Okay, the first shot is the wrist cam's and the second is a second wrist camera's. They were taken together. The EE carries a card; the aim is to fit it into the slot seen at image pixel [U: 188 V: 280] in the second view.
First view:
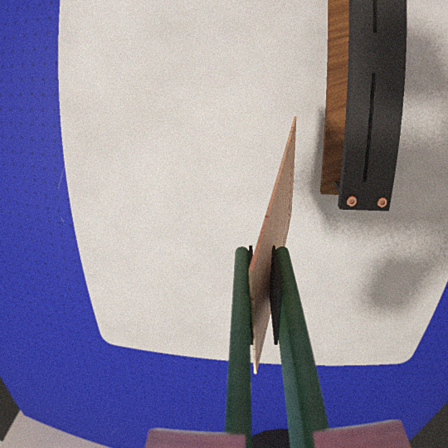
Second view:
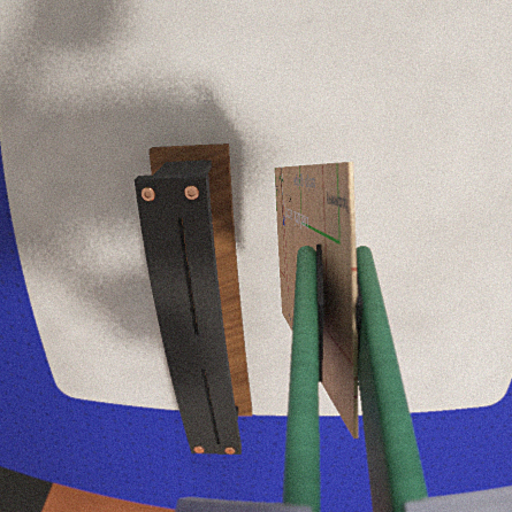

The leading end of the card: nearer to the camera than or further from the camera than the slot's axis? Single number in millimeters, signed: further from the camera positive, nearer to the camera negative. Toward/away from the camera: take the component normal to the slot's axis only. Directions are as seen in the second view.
-30.6
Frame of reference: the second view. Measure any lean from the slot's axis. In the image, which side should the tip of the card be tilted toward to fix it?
Right
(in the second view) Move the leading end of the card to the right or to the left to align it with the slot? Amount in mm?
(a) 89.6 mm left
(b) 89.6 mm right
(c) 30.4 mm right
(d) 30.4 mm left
d
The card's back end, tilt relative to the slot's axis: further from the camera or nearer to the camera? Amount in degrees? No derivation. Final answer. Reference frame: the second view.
nearer, 17.8°
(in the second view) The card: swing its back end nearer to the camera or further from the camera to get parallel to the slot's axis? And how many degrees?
further, 17.8°
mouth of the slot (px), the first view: (370, 128)
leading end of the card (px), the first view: (293, 170)
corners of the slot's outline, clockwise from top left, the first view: (372, 74), (375, 74), (366, 180), (363, 180)
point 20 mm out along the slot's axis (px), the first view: (384, 135)
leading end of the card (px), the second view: (279, 242)
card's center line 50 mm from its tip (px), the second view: (310, 271)
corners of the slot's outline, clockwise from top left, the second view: (177, 219), (182, 219), (198, 334), (194, 334)
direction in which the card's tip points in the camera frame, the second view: [-0.23, -0.10, 0.97]
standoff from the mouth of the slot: 8.6 mm
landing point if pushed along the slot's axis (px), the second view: (279, 232)
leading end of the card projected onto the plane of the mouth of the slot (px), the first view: (291, 165)
